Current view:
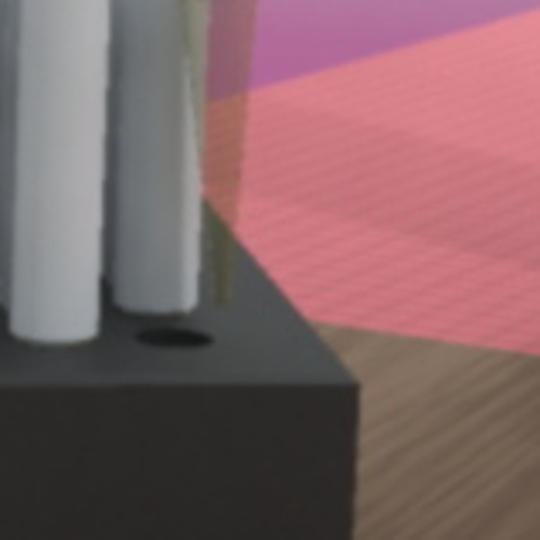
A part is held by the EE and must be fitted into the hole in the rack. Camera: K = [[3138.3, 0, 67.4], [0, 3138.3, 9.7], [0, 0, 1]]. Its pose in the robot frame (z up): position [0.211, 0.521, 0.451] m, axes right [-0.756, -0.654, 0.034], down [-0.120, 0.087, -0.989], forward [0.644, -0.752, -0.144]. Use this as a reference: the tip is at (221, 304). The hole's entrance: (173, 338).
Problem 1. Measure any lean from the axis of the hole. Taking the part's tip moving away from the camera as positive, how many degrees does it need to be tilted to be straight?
-7°
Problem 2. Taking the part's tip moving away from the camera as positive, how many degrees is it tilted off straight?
7°
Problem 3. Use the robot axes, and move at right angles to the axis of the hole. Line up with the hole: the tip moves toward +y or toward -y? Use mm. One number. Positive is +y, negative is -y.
9.8
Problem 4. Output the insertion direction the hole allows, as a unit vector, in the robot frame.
[0.00, 0.00, -1.00]
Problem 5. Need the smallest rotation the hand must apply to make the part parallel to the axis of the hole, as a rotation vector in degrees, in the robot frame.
[7, 2, 0]
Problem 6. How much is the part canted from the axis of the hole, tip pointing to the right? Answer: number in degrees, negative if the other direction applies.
3
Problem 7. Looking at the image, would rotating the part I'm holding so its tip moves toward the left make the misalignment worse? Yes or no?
No
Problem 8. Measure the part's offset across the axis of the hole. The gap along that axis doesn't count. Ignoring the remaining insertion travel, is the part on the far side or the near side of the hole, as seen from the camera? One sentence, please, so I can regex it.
It is on the far side.
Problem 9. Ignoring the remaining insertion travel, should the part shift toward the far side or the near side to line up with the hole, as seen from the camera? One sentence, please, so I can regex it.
It should shift toward the near side.
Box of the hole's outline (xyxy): [133, 328, 214, 348]
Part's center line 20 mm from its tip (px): (220, 162)
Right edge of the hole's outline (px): (214, 340)
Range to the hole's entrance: 41.7 cm
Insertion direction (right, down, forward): [-0.03, 0.99, 0.14]
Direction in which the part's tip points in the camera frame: [0.02, 0.97, 0.26]
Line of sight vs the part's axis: 70°
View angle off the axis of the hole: 76°
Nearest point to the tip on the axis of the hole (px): (174, 315)
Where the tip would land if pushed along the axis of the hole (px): (220, 326)
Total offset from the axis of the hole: 9.8 mm
